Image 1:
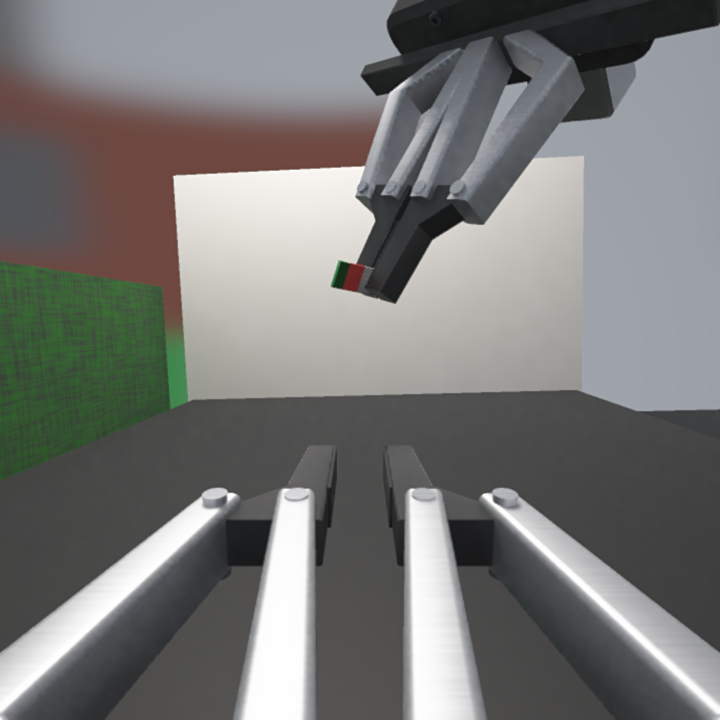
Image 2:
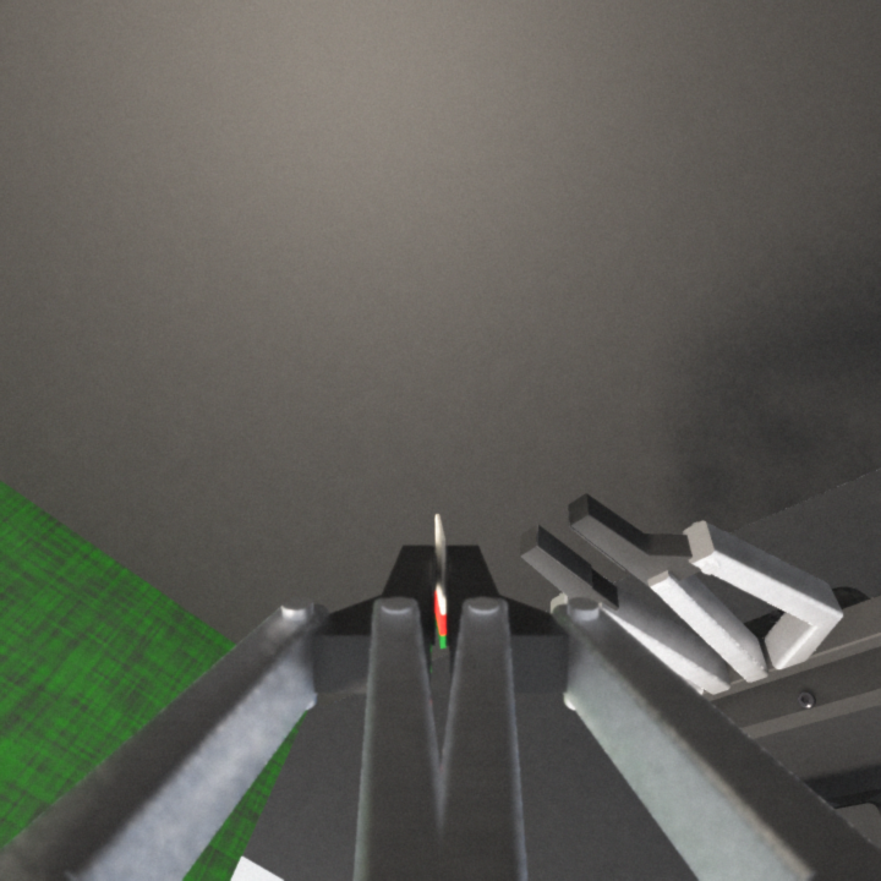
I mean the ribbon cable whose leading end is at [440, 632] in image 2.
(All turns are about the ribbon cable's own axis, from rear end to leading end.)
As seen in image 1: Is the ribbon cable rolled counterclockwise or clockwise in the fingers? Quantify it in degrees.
8° clockwise
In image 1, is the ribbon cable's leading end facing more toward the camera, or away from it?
Toward
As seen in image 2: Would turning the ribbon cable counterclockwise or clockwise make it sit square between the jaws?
Clockwise
